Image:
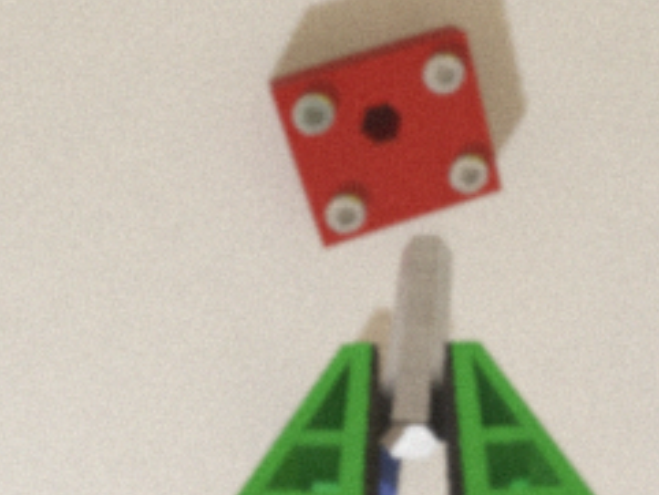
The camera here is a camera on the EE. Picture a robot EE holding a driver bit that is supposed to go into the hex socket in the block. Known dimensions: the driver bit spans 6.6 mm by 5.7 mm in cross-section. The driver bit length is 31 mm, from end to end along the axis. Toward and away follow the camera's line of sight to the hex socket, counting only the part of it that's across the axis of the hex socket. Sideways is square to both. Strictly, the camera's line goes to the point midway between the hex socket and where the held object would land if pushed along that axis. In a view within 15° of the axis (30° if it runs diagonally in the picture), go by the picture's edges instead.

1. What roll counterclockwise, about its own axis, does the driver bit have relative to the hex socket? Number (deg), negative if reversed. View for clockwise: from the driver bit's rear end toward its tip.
-13

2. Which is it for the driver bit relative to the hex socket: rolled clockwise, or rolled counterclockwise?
clockwise

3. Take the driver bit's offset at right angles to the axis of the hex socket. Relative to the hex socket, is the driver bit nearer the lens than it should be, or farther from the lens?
Farther

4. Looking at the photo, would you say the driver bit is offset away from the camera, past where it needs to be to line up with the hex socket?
Yes

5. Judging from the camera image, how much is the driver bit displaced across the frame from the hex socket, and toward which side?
4 mm toward the left

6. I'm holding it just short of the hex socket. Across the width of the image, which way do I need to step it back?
To the right.

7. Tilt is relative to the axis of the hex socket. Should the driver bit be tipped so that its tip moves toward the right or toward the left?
Its tip should move toward the left.

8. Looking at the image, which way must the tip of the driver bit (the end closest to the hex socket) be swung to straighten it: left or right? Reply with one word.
left

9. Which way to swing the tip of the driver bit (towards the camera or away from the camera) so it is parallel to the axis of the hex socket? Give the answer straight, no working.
away

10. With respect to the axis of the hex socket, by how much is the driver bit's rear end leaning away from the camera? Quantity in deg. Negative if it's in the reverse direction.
3

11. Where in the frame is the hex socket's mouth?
[382, 123]

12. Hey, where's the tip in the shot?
[427, 251]

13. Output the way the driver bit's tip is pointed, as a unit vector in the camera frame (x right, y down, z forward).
[0.08, -0.61, 0.78]

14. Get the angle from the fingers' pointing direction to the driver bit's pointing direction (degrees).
10°

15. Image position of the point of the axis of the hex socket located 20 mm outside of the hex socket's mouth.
[408, 160]

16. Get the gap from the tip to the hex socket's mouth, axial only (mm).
33 mm

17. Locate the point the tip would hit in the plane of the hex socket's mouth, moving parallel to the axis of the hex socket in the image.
[381, 169]

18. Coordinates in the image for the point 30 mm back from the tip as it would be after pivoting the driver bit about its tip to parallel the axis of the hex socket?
[500, 383]
